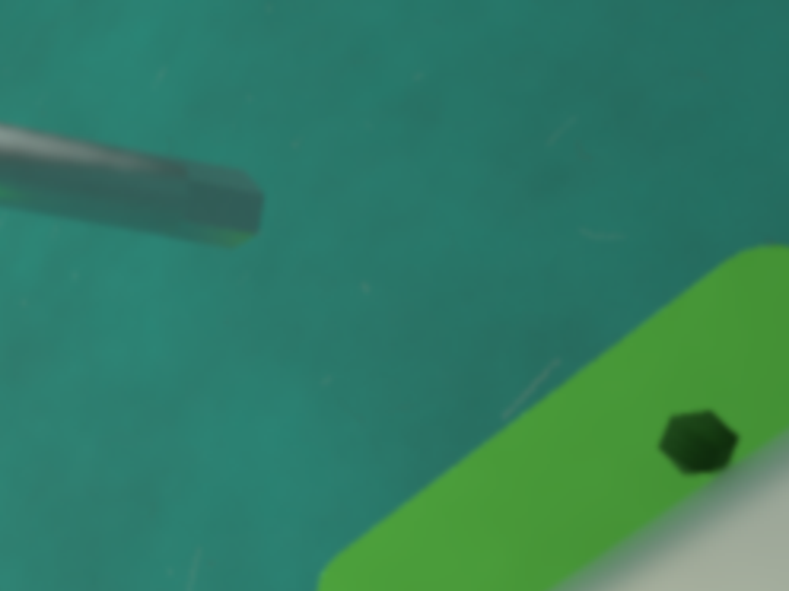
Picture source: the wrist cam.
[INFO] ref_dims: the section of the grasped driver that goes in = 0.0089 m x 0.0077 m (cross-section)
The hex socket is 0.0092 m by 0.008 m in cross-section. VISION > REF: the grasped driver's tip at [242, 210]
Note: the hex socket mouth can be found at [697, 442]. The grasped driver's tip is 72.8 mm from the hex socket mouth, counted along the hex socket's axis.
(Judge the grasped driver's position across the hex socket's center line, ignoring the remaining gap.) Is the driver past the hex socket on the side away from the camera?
Yes

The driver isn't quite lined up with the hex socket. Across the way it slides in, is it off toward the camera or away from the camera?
away

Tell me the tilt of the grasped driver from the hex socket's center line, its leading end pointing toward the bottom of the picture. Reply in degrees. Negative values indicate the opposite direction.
-19

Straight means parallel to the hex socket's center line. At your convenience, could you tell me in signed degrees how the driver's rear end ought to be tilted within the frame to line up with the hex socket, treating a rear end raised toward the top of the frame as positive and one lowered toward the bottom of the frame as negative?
+19°
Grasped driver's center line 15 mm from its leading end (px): [124, 188]
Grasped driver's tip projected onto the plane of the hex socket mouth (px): [648, 478]
